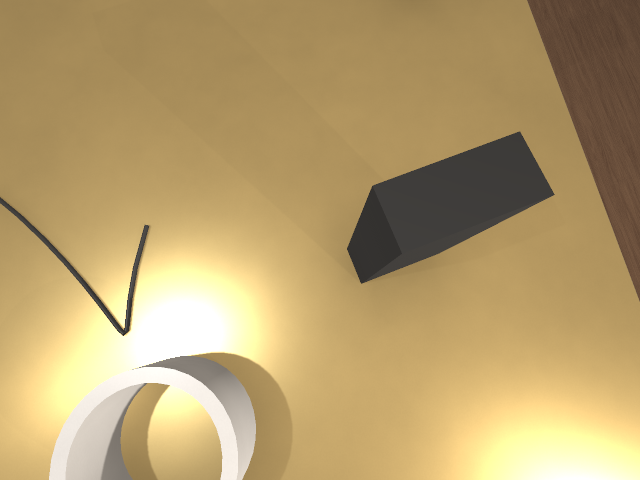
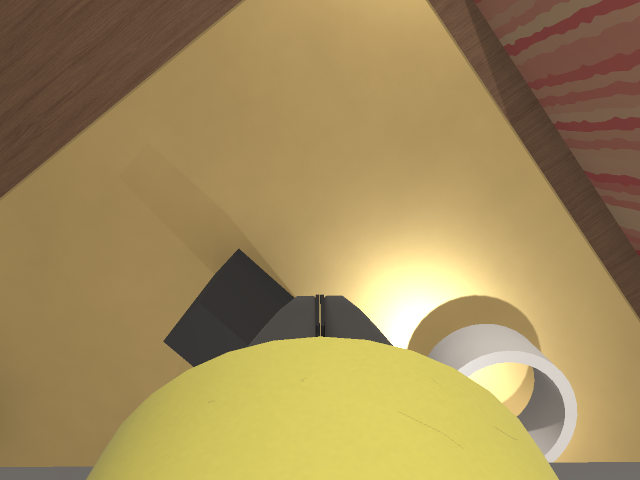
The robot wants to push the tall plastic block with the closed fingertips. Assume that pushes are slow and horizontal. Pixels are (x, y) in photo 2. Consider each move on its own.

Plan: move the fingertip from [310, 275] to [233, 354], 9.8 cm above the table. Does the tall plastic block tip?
Yes.

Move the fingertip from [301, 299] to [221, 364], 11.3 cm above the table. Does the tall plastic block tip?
Yes.
